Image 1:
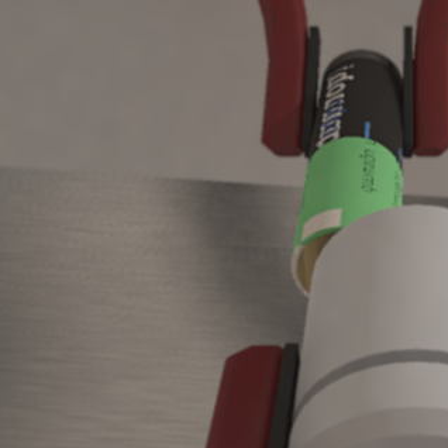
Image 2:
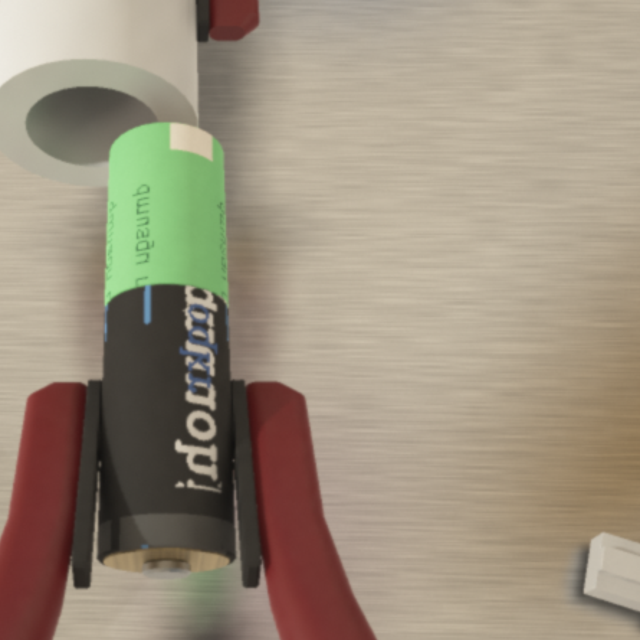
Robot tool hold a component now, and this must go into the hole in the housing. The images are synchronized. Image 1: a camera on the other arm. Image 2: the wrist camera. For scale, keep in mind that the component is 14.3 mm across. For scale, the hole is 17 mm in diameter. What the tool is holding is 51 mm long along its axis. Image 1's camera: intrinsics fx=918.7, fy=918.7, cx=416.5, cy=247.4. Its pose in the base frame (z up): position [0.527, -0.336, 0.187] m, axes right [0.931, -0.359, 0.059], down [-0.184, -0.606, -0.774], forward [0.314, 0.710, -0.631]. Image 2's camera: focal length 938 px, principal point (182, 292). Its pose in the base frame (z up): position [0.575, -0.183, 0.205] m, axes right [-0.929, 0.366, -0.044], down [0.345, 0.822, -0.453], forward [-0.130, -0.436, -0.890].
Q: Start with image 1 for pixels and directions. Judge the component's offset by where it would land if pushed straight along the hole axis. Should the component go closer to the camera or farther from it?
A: Closer

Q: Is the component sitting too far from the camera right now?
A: Yes

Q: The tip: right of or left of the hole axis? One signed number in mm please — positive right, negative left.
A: -9
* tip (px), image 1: (345, 271)
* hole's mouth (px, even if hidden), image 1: (417, 290)
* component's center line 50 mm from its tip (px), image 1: (362, 86)
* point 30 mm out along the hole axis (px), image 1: (417, 161)
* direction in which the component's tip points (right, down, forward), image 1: [0.00, 0.62, -0.78]
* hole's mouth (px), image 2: (92, 129)
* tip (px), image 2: (166, 154)
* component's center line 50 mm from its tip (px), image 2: (166, 562)
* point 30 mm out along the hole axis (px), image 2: (83, 346)
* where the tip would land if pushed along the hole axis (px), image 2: (166, 129)
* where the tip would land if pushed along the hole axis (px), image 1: (343, 290)

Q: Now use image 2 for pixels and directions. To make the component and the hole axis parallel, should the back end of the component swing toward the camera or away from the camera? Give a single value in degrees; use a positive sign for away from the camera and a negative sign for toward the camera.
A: 0
